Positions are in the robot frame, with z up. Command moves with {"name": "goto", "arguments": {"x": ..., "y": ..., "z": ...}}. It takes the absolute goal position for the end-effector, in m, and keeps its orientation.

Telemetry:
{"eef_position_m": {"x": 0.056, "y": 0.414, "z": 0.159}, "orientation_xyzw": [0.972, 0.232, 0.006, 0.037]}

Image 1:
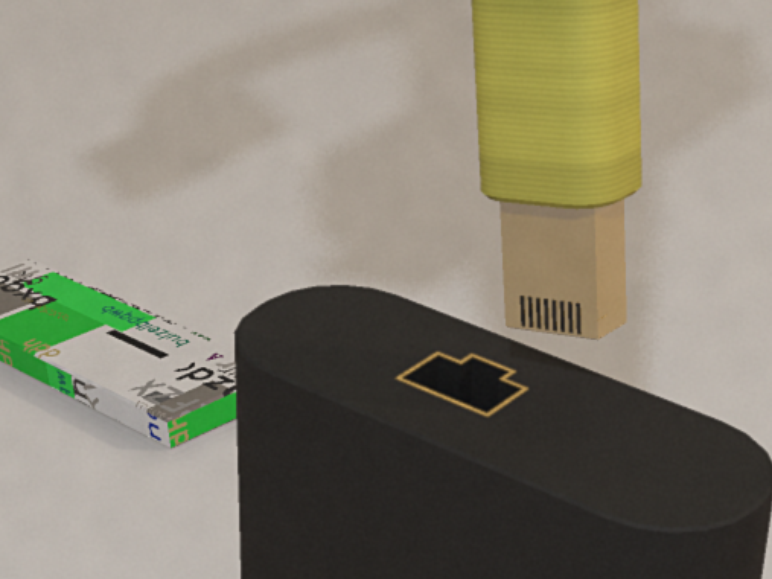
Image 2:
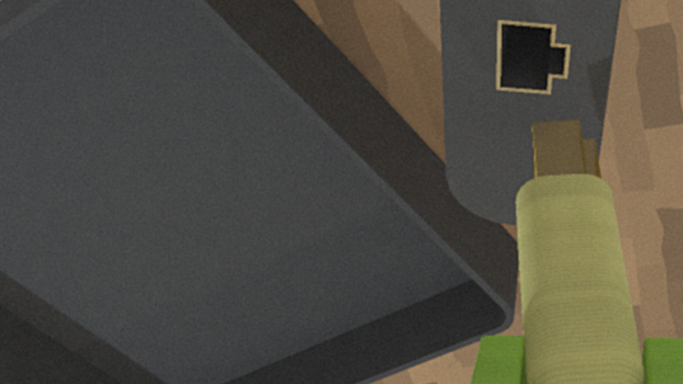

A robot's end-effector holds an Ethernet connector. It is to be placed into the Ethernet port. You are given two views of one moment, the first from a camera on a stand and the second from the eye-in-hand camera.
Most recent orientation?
[0.972, 0.232, 0.006, 0.037]
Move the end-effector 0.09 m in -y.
{"name": "goto", "arguments": {"x": 0.056, "y": 0.324, "z": 0.159}}
